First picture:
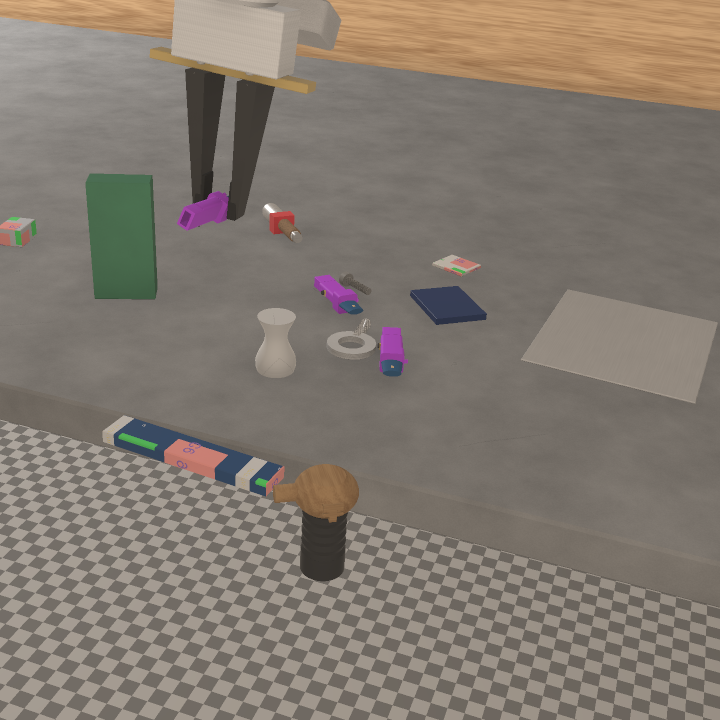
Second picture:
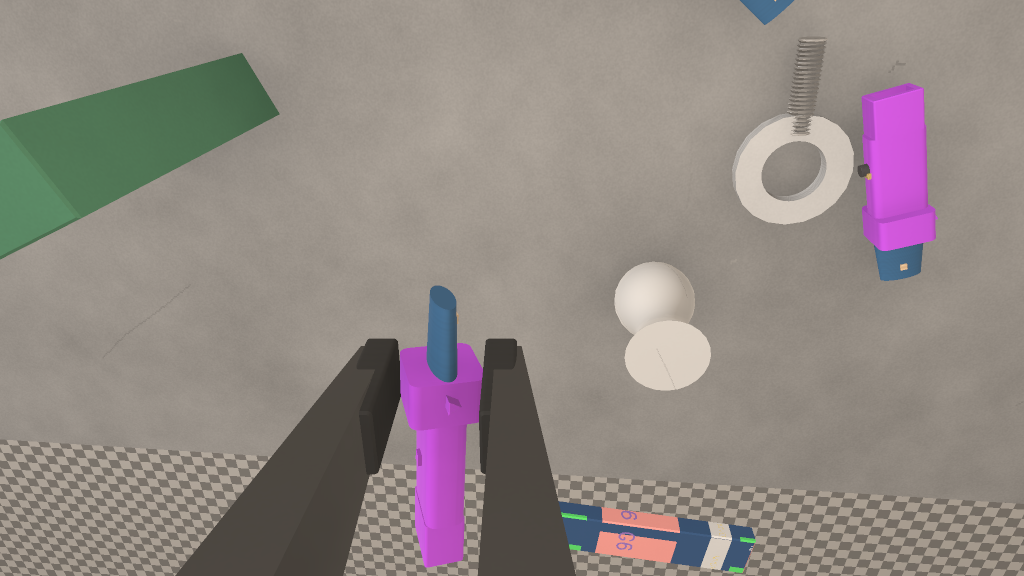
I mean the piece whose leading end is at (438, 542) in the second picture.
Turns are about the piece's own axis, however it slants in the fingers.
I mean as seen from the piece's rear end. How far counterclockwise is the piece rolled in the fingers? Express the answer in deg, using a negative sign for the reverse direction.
18
